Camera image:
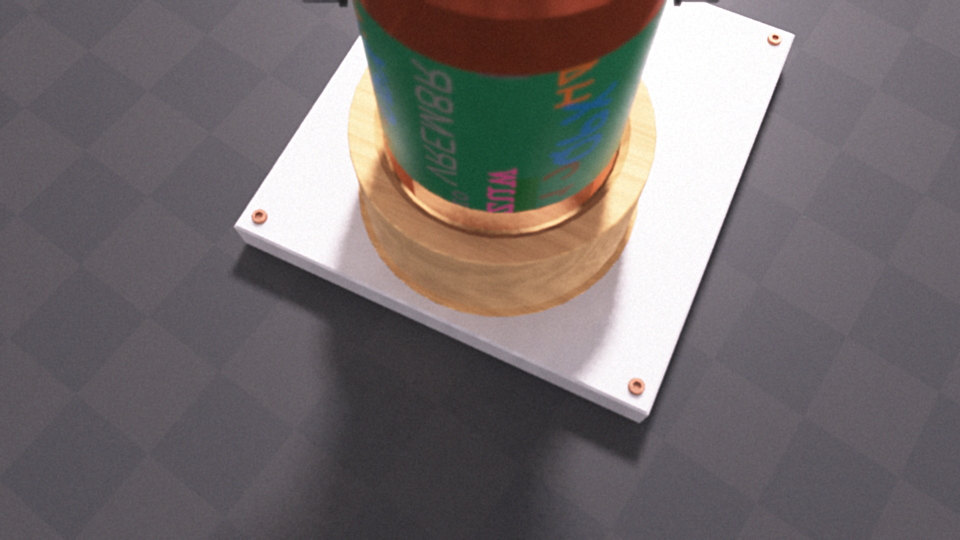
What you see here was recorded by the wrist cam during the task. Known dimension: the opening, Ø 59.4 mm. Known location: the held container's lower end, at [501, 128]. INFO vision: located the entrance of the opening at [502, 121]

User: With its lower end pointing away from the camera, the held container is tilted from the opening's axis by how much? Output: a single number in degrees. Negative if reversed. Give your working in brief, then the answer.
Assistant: Lower end at [501, 128]
30 mm back along its center line: [505, 45]
If it were straight, that would be at [505, 45]
The difference has a component of 0.0 px away from the camera
At about 4.1 px/mm, that's 0.0 / 4.1 = 0.0 mm
Its upper end leans asin(0.0 / 30) = 0° that way
=> 0

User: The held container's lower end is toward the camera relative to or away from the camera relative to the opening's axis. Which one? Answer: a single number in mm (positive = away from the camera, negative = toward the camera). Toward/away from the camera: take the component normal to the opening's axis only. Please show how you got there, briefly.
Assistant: Lower end at [501, 128], opening at [502, 121]
Gap along the axis ≈ 5.2 mm
Pushed straight in, it lands at [501, 140]
Its miss has a component of 18.7 px toward the camera
Scale that way ≈ 3.5 px/mm
Offset = 18.7 / 3.5 = 5.3 mm
=> -5.3
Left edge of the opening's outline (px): [382, 115]
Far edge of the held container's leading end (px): [506, 40]
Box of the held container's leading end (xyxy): [394, 40, 609, 225]
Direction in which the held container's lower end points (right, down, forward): [0.00, 0.37, 0.93]
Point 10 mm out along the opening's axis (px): [503, 97]
